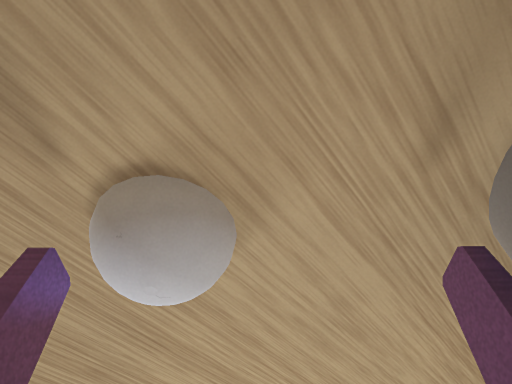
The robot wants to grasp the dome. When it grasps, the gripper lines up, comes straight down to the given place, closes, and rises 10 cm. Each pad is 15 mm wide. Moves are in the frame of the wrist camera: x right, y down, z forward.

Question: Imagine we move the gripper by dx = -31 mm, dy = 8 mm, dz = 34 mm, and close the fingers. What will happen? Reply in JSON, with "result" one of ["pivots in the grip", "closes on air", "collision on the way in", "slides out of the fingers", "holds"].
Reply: {"result": "holds"}

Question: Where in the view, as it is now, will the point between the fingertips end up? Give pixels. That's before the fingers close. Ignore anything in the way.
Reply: [171, 265]

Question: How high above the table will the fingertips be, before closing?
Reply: 7 mm
